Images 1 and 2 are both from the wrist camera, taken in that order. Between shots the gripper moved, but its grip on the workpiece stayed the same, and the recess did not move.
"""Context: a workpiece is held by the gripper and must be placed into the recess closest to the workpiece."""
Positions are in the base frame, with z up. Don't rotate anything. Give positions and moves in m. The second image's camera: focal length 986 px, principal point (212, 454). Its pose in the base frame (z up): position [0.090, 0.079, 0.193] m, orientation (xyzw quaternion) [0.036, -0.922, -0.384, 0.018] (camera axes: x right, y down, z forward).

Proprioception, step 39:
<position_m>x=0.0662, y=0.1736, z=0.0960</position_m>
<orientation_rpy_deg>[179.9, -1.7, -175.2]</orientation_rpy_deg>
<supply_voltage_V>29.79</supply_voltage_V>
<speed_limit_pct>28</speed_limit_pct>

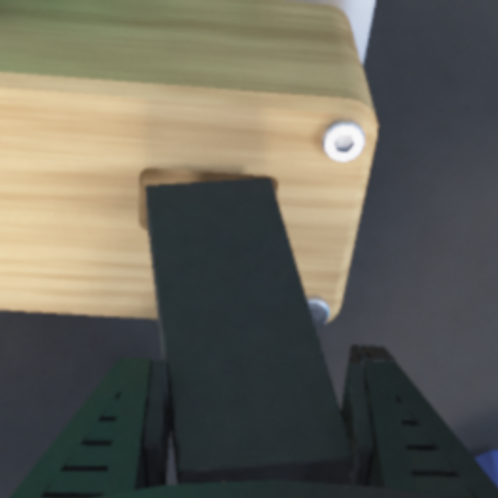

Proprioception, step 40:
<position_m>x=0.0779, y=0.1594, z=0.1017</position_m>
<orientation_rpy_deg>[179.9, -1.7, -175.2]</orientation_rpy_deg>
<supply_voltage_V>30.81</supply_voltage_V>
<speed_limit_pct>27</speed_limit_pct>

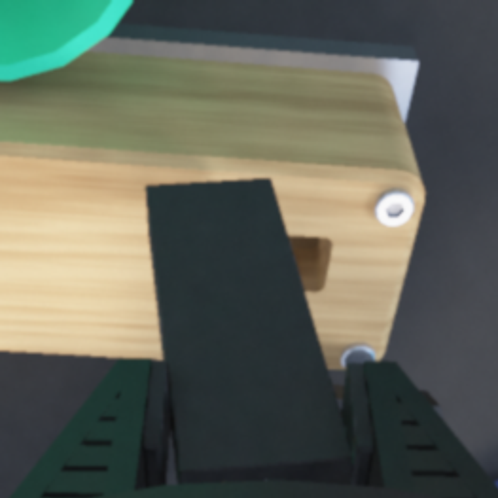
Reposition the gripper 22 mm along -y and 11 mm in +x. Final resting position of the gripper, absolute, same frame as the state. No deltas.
x=0.0889, y=0.1374, z=0.1017
